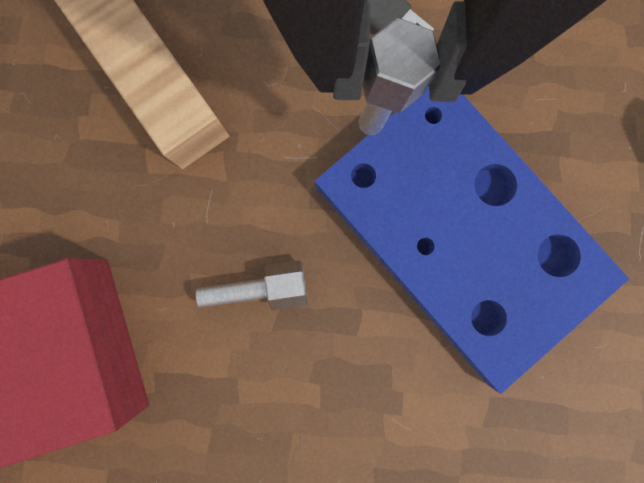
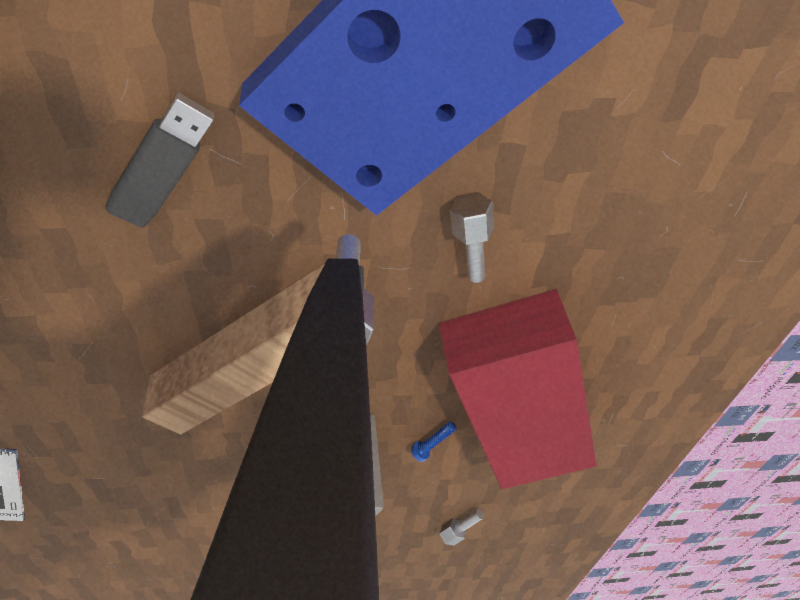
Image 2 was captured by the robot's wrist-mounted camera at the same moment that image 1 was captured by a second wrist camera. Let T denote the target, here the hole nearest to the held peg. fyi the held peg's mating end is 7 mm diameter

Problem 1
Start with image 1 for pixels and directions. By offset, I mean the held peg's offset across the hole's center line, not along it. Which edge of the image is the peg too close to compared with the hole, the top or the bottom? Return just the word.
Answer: top

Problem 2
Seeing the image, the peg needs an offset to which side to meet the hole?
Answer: The right

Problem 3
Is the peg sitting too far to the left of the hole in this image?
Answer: Yes

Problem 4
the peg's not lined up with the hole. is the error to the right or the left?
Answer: to the left

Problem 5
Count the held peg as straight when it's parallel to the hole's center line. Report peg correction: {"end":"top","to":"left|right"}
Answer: {"end":"top","to":"left"}

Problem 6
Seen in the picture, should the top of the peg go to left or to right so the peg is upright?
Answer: left

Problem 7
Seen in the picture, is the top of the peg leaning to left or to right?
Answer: right

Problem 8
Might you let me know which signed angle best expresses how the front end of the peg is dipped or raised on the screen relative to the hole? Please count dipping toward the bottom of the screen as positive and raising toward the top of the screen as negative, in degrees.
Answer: +5°

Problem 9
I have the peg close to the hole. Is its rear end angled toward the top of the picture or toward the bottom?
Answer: Top

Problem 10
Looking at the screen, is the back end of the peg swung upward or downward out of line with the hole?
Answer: upward
